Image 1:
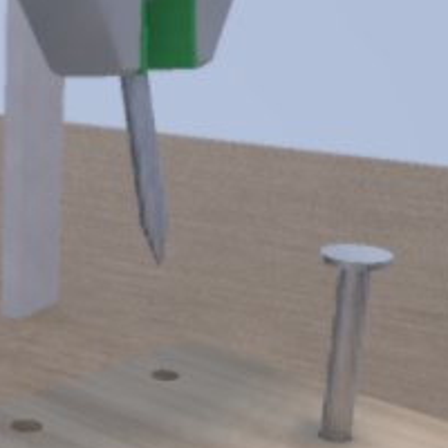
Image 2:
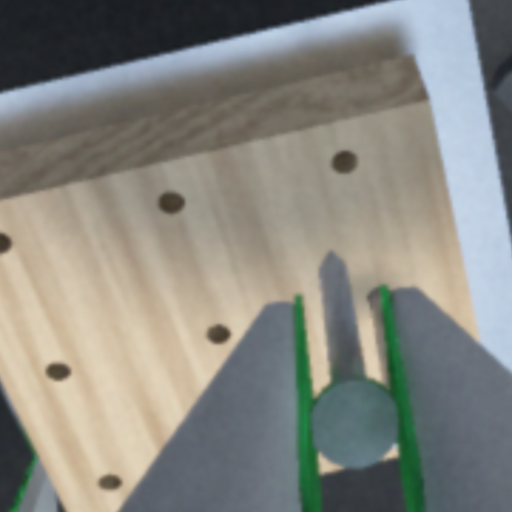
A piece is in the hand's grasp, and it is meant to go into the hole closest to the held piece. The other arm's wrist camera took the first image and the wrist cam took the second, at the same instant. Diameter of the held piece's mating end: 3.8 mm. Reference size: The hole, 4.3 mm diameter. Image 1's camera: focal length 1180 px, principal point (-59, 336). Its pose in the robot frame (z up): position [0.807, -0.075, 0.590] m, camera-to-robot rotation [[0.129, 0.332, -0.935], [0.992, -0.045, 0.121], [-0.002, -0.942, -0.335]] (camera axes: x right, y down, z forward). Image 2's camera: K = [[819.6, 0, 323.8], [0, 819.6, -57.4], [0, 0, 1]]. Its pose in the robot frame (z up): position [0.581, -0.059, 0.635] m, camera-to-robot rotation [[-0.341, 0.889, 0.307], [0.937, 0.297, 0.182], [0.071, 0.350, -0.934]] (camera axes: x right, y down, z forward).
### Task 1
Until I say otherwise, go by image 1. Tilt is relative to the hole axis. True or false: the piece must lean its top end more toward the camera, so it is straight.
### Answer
True
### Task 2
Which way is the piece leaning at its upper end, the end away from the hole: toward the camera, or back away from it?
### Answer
Back away from it
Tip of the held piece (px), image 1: (160, 264)
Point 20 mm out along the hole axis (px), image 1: (173, 244)
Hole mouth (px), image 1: (165, 375)
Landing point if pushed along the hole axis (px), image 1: (152, 383)
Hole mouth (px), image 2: (344, 162)
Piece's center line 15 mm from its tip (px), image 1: (145, 158)
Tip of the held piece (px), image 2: (330, 252)
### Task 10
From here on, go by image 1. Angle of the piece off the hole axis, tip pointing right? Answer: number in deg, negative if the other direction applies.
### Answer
11
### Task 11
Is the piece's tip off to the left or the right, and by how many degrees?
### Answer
The right, 11°
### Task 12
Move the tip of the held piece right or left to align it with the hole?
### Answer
Right
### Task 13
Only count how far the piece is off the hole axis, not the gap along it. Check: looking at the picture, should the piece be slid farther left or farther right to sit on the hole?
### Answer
Farther right
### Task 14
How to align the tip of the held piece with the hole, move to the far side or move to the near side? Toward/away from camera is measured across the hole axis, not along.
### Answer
Far side
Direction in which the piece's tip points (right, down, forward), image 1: [0.15, 0.99, 0.08]
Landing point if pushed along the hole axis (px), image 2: (321, 173)
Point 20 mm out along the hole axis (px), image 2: (358, 250)
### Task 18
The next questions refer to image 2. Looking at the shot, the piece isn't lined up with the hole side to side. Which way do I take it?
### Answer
Right
